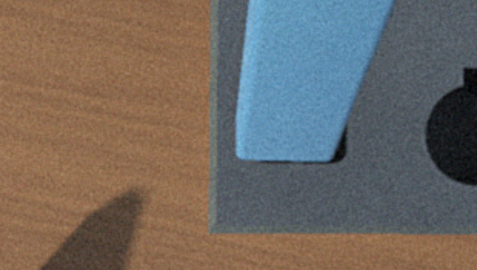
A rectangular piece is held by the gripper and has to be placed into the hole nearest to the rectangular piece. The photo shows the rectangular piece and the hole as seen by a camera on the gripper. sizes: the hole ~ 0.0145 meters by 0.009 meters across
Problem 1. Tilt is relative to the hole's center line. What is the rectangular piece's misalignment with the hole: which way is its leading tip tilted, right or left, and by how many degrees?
Left, 7 degrees
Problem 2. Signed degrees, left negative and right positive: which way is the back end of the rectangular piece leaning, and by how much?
+7°
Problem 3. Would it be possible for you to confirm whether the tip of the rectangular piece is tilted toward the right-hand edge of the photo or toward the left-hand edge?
It is tilted toward the left-hand edge.
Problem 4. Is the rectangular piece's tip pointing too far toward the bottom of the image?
Yes
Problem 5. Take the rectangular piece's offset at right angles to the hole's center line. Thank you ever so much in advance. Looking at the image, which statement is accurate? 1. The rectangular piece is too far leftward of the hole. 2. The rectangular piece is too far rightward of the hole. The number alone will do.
1
